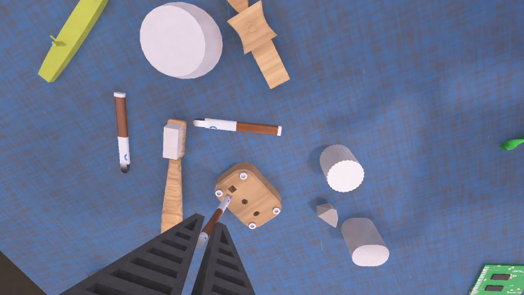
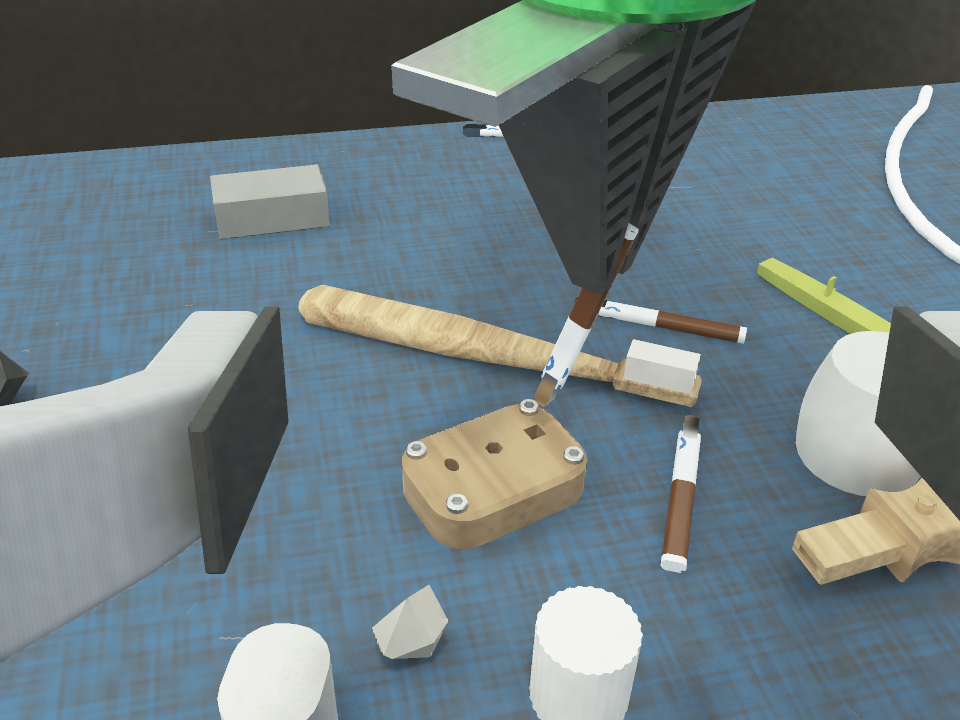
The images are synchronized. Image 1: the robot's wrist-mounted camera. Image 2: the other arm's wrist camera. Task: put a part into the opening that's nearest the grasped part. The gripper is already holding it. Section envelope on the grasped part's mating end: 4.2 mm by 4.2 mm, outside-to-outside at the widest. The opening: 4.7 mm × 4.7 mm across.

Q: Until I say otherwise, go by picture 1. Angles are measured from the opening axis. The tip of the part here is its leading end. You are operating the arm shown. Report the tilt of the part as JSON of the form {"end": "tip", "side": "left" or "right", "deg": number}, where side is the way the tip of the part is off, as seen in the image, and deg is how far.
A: {"end": "tip", "side": "right", "deg": 7}
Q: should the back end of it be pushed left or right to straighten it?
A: right
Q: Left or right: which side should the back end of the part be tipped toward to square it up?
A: Right
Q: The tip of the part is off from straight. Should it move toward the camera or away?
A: toward
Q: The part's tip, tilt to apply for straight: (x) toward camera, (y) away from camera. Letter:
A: x
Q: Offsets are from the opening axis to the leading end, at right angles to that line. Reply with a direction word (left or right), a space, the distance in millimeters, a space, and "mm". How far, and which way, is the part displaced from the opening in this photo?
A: left 0.8 mm
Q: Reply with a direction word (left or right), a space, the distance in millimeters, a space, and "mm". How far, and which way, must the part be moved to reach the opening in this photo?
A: right 0.8 mm
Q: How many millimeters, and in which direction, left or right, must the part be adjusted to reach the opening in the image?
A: 0.8 mm, right
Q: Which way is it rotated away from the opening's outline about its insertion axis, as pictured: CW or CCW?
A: CCW
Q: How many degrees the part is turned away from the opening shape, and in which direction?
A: 24° counterclockwise
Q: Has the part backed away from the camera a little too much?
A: No
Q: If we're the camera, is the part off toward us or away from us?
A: toward us
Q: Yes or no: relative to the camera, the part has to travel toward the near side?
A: No
